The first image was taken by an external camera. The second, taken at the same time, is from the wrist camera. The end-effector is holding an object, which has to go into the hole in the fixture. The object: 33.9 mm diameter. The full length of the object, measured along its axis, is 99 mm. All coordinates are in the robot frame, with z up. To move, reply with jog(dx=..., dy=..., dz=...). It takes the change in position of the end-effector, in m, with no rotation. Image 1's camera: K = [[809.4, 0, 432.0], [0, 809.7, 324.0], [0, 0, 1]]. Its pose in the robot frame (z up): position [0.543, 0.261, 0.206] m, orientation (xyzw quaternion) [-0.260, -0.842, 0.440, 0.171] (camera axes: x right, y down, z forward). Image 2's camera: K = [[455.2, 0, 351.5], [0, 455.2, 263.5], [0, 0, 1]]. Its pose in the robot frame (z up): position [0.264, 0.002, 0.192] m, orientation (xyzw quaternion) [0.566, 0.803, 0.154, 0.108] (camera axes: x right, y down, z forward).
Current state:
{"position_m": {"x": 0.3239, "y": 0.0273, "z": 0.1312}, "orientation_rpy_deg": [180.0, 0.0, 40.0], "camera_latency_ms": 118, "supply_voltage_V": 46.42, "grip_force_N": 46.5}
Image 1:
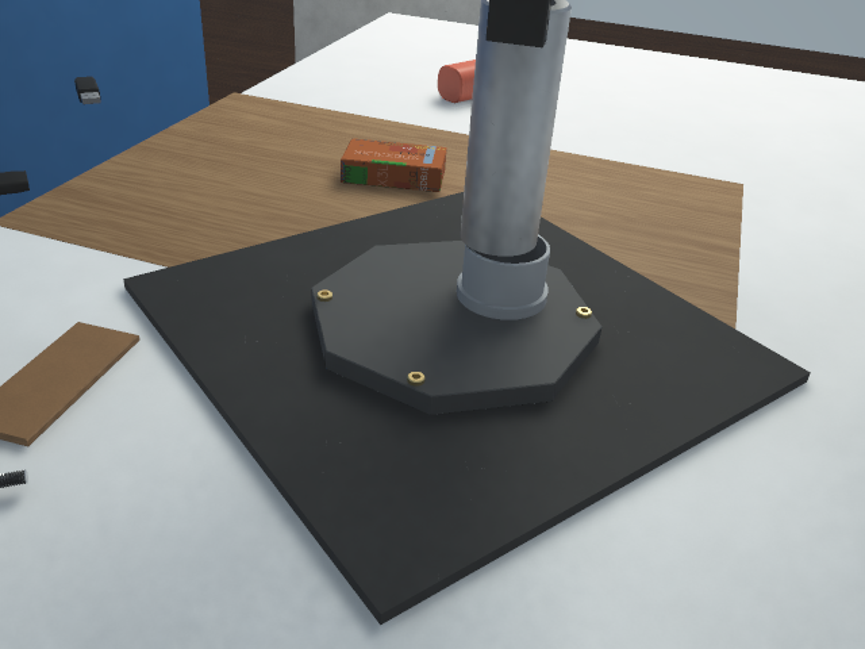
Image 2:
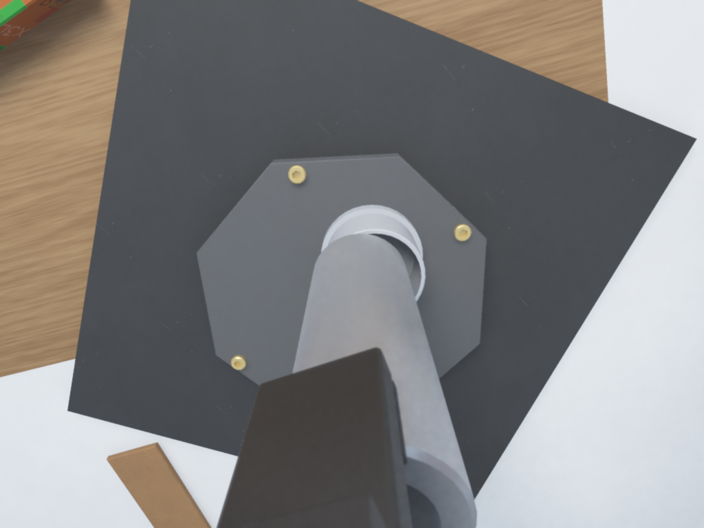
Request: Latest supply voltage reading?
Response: 46.42 V
